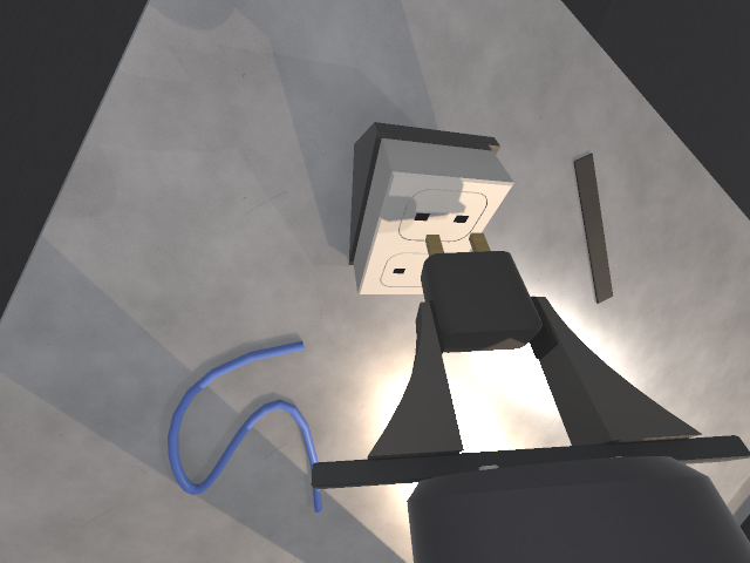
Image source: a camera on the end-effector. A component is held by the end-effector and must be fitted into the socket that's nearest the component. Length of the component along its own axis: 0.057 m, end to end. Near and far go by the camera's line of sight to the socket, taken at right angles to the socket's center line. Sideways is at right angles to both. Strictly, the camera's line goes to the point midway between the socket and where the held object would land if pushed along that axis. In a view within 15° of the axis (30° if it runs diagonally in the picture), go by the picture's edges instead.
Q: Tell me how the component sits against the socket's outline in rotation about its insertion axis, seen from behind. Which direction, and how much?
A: Counterclockwise, 10 degrees

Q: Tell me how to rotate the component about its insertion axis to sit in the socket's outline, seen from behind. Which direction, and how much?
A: Clockwise, 10 degrees

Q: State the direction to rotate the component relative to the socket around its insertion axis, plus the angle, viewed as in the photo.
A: clockwise, 10°

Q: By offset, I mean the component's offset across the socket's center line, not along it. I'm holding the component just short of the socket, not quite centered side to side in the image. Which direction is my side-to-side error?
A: Rightward.

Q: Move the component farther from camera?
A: No

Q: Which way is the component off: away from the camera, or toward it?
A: away

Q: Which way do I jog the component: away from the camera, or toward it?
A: toward

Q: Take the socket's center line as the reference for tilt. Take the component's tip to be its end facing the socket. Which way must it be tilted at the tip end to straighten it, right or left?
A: left

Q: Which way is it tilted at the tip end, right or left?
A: right

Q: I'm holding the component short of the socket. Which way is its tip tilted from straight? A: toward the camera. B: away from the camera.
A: B

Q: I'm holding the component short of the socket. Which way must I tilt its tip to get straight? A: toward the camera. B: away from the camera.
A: A
